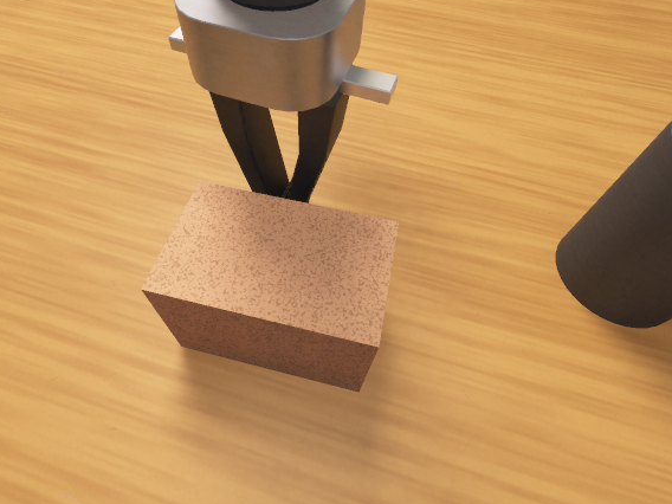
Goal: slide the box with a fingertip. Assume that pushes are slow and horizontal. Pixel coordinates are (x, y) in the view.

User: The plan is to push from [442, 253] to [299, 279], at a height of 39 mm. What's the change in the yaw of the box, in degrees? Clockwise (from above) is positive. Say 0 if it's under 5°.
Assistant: 0
